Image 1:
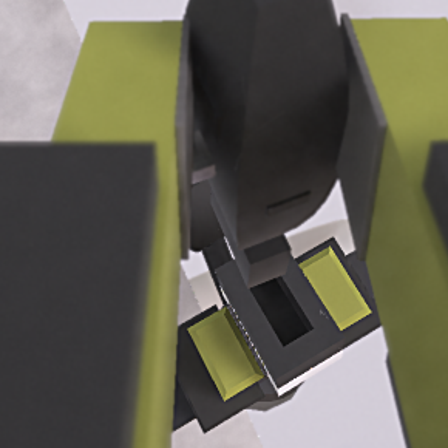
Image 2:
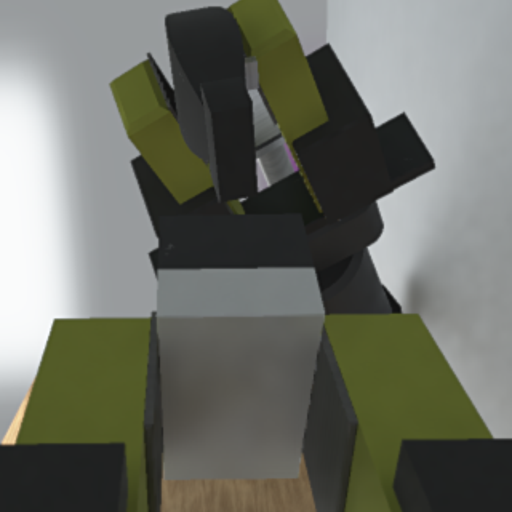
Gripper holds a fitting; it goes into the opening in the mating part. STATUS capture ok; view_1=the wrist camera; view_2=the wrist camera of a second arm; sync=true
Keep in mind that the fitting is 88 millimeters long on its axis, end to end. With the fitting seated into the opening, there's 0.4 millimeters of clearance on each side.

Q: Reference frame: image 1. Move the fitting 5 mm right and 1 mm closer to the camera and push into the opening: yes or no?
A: No. Swing the fitting's tail end 6 degrees left, pivoting on its leading end. Twist it 7 degrees counterclockwise, as seen from its tail end. Then make that move, and slide it straight in.
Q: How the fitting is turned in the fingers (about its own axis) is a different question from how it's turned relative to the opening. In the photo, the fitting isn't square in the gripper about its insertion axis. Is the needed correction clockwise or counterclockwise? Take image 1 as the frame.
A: Clockwise
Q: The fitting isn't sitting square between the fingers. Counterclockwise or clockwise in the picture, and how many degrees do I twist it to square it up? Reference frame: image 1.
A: Clockwise, 22°
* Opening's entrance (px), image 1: x=277, y=302
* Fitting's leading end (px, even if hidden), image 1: x=246, y=239
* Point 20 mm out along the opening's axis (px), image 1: x=274, y=279
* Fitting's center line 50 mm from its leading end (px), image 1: x=256, y=124
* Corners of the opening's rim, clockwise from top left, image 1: x=242, y=277, x=271, y=260, x=314, y=328, x=283, y=347
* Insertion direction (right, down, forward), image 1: [0.14, 0.56, 0.82]
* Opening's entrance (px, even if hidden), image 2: x=226, y=303
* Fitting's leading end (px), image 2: x=235, y=156
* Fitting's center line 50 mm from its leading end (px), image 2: x=206, y=75
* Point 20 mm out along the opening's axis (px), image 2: x=221, y=237
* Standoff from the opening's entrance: 46 mm
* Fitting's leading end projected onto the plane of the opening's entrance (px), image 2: x=252, y=288
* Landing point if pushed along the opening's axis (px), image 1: x=258, y=300
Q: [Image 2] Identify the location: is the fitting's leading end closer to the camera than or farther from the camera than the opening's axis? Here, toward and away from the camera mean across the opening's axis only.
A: Closer
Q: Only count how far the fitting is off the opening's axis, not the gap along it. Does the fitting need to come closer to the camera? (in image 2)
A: No.
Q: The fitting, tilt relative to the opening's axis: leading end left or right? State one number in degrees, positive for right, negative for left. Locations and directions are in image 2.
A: 6
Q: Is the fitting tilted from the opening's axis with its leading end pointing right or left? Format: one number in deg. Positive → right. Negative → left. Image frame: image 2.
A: 6
